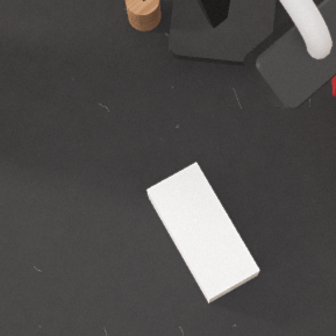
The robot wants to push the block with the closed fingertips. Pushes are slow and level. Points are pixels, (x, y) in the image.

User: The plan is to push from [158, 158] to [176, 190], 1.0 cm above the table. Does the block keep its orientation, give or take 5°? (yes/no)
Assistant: yes

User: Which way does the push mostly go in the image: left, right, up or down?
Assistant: down
